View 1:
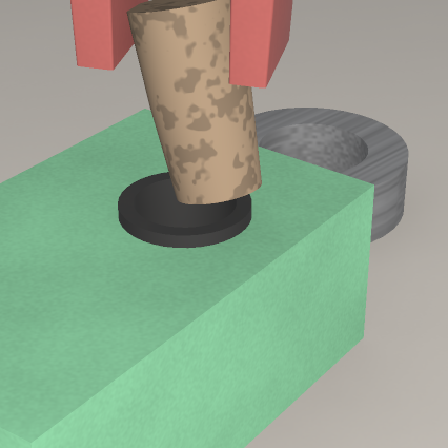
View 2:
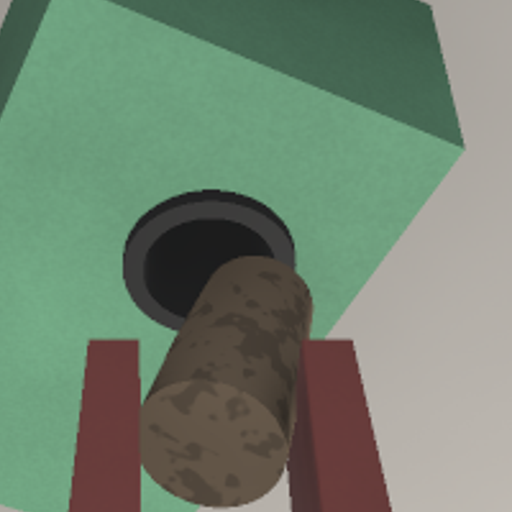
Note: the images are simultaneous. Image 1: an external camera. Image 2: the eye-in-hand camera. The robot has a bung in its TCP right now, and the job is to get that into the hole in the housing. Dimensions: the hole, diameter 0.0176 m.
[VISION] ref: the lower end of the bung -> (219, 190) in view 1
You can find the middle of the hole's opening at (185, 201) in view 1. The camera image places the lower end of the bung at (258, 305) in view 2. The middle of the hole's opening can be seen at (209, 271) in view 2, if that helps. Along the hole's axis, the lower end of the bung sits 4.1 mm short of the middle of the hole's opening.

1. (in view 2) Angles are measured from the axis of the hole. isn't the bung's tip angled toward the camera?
no
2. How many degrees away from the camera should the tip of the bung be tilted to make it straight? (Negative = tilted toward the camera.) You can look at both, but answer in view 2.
-11°
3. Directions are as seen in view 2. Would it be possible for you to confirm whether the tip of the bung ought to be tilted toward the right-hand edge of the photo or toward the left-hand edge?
It ought to be tilted toward the left-hand edge.
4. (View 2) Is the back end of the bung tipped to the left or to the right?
left
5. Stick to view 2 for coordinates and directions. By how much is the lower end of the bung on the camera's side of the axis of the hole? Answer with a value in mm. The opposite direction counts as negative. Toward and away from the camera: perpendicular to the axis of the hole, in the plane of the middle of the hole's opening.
-3
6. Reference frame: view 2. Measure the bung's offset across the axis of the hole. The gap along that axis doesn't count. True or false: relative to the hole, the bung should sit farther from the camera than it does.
False
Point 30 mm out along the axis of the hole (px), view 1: (181, 35)
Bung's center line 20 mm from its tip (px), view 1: (196, 72)
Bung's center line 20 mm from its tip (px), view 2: (228, 389)
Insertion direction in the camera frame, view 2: [0.02, -0.74, 0.67]
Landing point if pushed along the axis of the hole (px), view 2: (257, 284)
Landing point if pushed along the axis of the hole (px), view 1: (219, 211)
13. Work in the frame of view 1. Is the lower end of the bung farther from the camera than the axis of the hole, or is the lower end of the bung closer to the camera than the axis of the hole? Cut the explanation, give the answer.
Closer
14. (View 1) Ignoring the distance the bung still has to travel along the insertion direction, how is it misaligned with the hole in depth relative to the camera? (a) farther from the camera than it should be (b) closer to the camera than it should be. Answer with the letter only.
b
